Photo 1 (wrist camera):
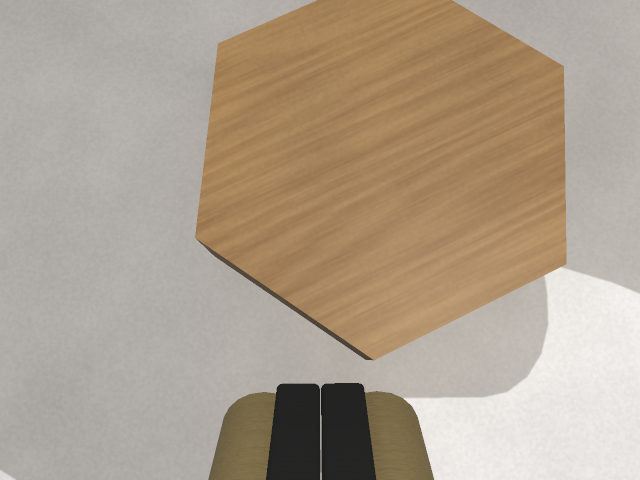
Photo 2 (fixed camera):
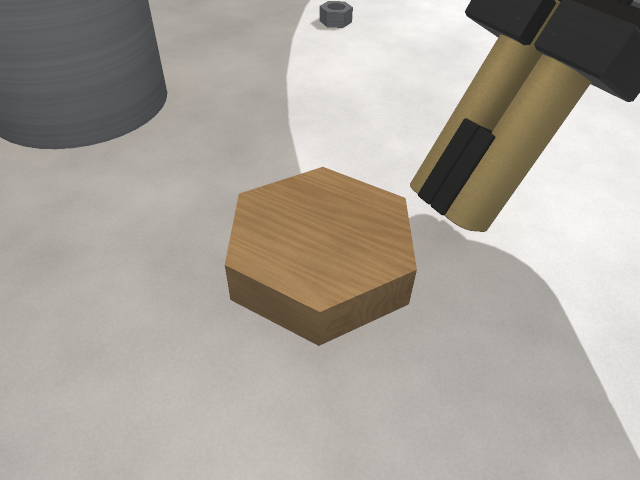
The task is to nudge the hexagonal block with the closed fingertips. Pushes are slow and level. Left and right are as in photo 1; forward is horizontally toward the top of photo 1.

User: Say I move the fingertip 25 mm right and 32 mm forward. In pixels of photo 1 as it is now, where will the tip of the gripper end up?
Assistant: (464, 259)

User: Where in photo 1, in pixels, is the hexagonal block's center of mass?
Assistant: (379, 166)

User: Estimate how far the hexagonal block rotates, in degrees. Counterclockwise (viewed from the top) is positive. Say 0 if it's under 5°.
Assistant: 31
